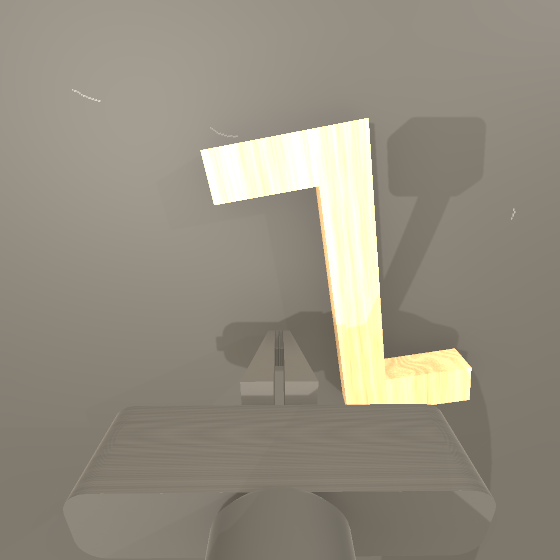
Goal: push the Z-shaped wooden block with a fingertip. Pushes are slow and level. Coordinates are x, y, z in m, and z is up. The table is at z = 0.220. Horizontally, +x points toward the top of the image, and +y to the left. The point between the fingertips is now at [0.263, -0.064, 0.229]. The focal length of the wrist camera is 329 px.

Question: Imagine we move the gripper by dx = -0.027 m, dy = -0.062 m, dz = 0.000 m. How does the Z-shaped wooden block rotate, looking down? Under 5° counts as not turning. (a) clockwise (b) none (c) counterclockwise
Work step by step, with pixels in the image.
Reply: The push goes from [279, 338] to [378, 374].
In the image, it goes mostly right.
The center of mass is at [352, 287].
The push's line passes below the center of mass.
Pushing right, below the center of mass, turns it counterclockwise.
Answer: c
